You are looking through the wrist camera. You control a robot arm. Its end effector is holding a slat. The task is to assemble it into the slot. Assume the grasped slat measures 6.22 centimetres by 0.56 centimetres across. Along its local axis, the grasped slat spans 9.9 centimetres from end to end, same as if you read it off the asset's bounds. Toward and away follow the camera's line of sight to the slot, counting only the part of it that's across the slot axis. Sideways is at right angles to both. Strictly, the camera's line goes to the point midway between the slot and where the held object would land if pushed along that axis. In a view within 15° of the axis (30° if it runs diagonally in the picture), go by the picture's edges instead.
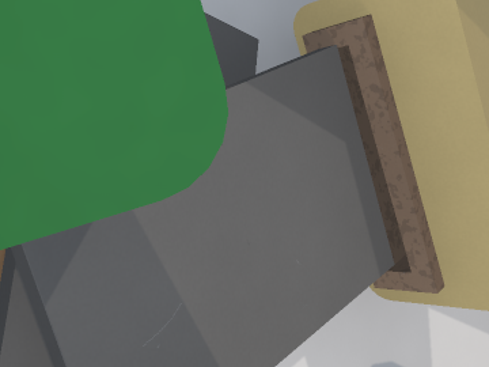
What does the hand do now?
Move the slat 2.7 mm toward the bottom of the picture and 1.7 mm nearer to the camera. Then guide it straight in.
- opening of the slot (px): (368, 163)
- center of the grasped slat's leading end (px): (357, 158)
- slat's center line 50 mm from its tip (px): (234, 234)
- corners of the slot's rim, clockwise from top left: (325, 51), (348, 45), (411, 272), (387, 271)
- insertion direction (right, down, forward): [0.73, -0.33, 0.60]
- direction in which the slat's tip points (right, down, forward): [0.75, -0.33, 0.57]
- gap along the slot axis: 0.3 mm
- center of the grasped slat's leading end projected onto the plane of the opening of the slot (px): (358, 157)
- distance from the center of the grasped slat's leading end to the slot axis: 3.2 mm
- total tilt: 2°
